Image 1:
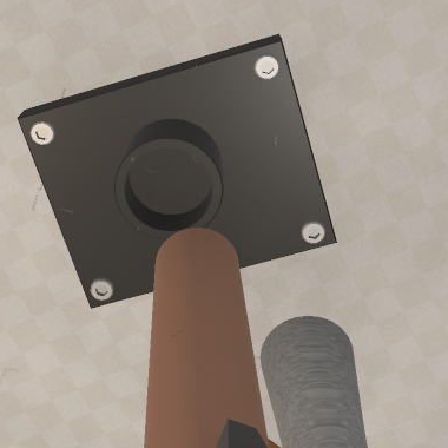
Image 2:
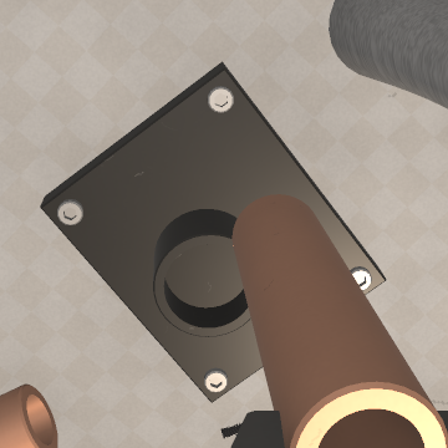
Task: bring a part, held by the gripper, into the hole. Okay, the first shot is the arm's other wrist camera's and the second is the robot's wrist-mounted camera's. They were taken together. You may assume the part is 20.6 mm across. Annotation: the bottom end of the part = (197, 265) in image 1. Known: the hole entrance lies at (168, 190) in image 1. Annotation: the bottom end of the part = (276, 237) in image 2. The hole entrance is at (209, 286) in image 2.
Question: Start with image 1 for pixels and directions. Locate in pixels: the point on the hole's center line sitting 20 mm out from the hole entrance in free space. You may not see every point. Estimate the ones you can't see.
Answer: (163, 221)
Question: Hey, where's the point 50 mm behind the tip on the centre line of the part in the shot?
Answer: (203, 385)
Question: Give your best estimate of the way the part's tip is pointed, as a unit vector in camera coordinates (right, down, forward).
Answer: [-0.03, -0.33, 0.95]
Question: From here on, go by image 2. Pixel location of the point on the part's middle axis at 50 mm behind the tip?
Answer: (315, 329)
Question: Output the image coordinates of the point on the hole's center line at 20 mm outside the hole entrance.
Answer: (214, 326)
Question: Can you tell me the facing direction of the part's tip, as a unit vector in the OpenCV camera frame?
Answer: [-0.06, -0.21, 0.98]
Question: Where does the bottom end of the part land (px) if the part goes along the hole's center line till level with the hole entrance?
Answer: (275, 233)
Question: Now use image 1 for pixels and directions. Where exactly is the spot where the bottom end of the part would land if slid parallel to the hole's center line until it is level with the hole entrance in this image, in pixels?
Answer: (197, 261)
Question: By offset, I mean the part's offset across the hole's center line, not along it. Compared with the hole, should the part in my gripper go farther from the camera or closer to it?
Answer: It should go closer to the camera.
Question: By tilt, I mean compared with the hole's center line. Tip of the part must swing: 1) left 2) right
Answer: 2
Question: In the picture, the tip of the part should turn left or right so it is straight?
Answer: right
